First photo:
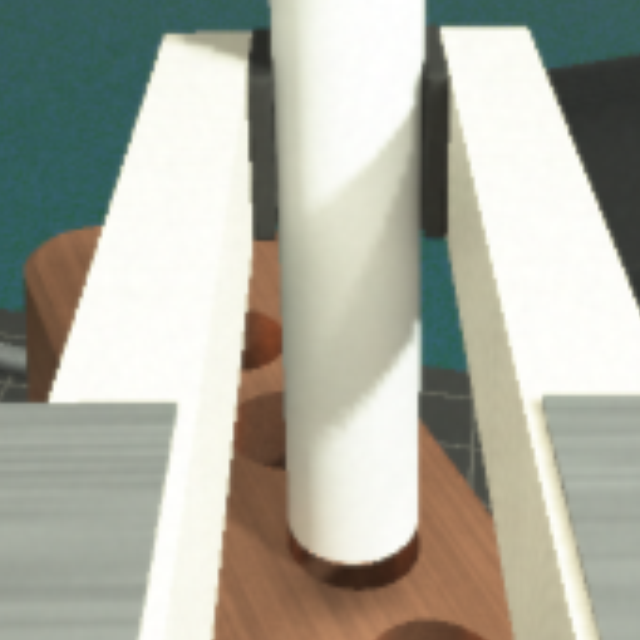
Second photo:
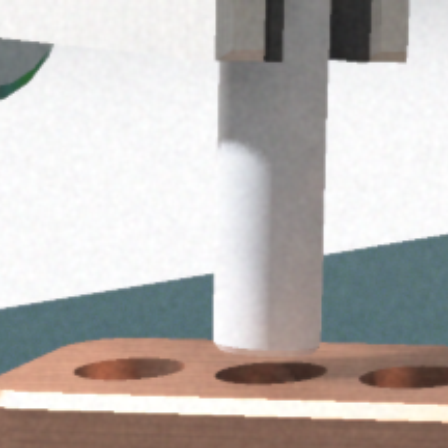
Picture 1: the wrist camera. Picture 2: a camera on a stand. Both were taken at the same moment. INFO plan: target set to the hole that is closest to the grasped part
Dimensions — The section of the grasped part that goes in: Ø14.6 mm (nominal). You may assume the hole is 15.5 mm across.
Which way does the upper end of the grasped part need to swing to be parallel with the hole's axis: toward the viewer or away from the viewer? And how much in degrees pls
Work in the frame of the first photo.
2 deg toward

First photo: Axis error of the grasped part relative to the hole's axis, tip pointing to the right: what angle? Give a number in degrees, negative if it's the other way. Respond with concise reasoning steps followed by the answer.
Tip at (353, 523)
50 mm back along its center line: (348, 124)
If it were straight, that would be at (393, 133)
The difference has a component of 46.1 px to the left
At about 10.13 px/mm, that's 46.1 / 10.13 = 4.6 mm
Its upper end leans asin(4.6 / 50) = 5° that way, so its tip points to the right
Final answer: 5

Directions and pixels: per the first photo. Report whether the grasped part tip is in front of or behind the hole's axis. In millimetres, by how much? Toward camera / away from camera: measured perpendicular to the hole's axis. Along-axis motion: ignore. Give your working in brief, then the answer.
The first photo: tip at (353, 523), hole at (353, 539)
The second photo: tip at (266, 349), hole at (271, 372)
Let g be the gap along the axis, d the offset away from the first photo's camera, and s the offset to the right in the first photo
s ≈ -0.2 mm
In the first photo it looks 1.7 mm out along the axis: 0.73 g + 0.68 d = 1.7
In the second photo it looks 3.3 mm out along the axis: 0.98 g - 0.15 d - 0.13 s = 3.3
Solving: g = 3.2 mm, d = -0.9 mm
Final answer: 0.9 mm in front
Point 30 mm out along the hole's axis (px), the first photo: (375, 324)
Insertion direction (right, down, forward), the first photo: [-0.07, 0.90, 0.43]
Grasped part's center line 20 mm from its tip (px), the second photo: (270, 204)
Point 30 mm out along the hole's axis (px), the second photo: (256, 154)
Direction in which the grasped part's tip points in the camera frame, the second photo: [-0.07, 0.97, 0.24]
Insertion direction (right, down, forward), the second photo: [0.01, 0.96, 0.29]
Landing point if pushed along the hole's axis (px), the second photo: (268, 371)
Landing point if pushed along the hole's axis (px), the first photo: (350, 544)
